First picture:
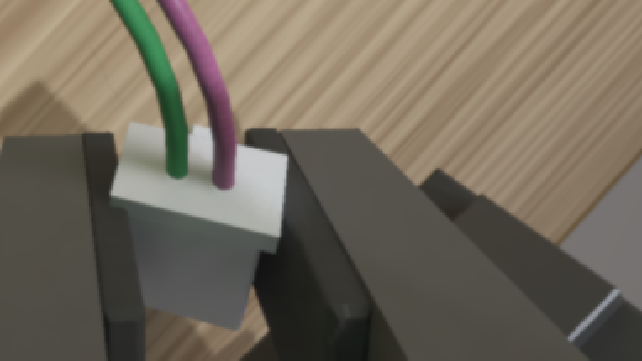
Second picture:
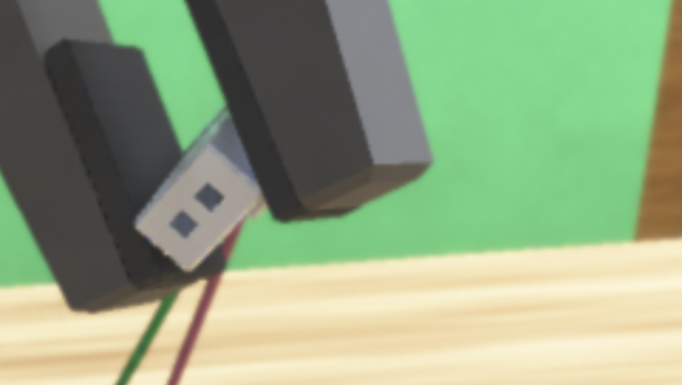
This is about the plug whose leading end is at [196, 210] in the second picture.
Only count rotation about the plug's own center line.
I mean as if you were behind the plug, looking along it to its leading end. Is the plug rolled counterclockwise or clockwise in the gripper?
clockwise
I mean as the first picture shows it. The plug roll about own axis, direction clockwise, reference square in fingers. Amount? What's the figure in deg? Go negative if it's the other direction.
17.8
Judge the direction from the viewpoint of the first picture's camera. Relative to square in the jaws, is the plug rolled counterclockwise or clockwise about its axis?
clockwise
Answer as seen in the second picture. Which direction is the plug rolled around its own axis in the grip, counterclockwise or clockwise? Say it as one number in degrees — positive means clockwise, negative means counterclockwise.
-17.8
